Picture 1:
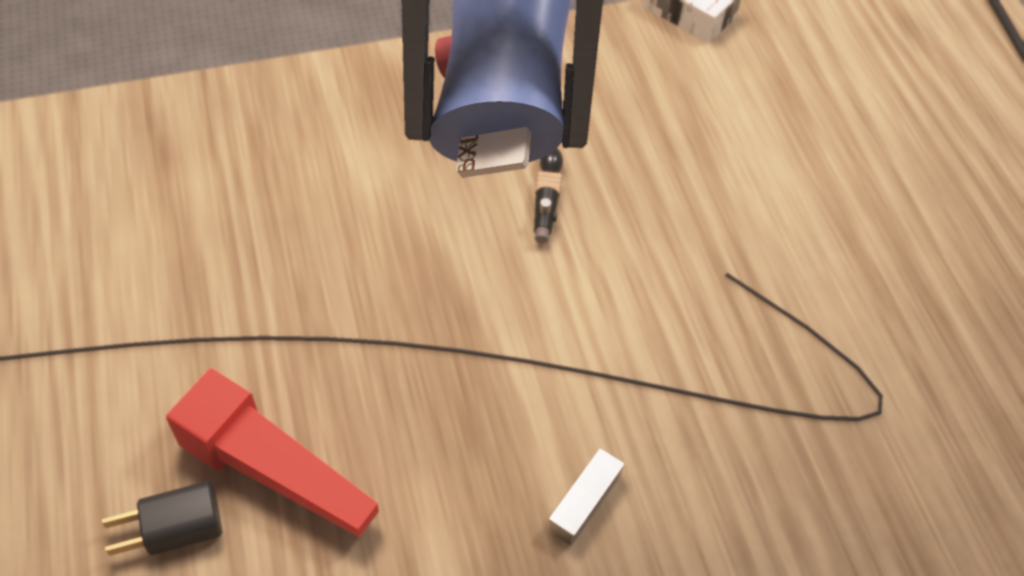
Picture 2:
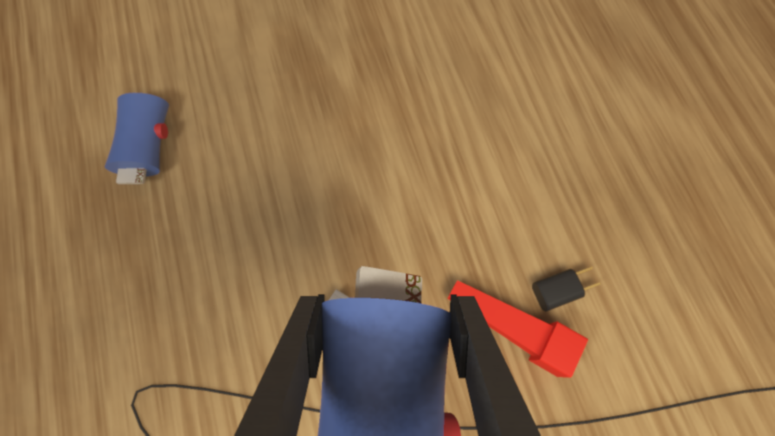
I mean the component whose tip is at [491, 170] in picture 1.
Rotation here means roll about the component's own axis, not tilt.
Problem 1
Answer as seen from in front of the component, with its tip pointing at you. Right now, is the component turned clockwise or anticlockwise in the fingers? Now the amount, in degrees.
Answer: 23 degrees anticlockwise

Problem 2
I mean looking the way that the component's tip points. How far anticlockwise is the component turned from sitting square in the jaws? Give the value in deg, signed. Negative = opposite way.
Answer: -23

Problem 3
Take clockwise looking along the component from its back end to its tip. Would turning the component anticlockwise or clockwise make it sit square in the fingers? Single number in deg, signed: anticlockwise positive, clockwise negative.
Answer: 23
